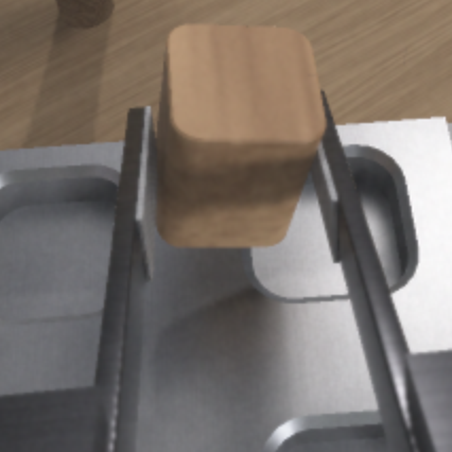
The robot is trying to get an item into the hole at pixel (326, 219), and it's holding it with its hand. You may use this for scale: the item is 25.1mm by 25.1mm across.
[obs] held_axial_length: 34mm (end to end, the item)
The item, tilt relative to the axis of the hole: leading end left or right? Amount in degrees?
11° left
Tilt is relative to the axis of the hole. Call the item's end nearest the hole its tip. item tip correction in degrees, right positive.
11
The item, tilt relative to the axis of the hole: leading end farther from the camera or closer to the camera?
closer
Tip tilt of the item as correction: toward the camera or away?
As correction, the tip should be tilted 4° away from the camera.
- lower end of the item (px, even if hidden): (219, 192)
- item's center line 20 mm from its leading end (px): (233, 129)
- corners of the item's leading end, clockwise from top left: (154, 141), (273, 142), (287, 245), (159, 247)
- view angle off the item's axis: 34°
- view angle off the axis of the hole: 28°
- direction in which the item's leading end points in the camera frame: [-0.15, 0.58, 0.80]
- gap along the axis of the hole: 14.9 mm
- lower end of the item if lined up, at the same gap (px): (329, 184)
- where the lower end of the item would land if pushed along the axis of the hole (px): (223, 227)
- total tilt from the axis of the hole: 11°
